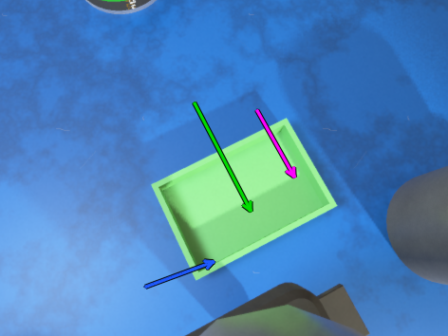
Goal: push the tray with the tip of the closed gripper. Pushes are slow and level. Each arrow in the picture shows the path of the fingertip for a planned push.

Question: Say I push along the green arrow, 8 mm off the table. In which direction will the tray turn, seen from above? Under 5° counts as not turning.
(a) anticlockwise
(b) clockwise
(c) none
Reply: c
